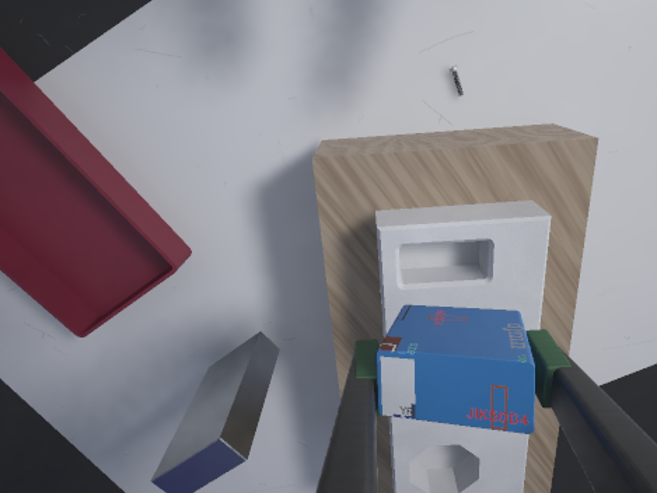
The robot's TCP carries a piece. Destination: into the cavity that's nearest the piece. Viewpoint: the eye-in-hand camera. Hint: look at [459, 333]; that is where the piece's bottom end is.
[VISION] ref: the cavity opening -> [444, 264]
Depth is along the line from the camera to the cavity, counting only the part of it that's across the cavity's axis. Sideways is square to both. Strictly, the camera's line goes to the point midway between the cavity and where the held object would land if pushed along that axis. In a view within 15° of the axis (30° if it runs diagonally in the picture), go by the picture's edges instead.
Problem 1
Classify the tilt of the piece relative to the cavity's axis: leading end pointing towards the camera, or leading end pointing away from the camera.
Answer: away

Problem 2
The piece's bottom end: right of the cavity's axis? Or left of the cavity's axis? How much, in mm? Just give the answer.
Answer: left, 4.3 mm

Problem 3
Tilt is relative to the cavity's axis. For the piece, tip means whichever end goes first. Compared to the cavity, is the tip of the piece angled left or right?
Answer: Right.

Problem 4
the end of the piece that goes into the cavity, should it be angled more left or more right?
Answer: left
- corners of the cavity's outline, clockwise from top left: [399, 247], [490, 242], [488, 281], [401, 286]
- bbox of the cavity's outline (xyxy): [399, 242, 490, 286]
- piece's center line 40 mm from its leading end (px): [452, 388]
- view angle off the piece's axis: 22°
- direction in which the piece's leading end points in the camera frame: [0.27, -0.13, 0.95]
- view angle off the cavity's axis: 29°
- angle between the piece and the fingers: 21°
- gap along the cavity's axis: 51.7 mm
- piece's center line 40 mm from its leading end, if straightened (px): [490, 421]
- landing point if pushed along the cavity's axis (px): [436, 268]
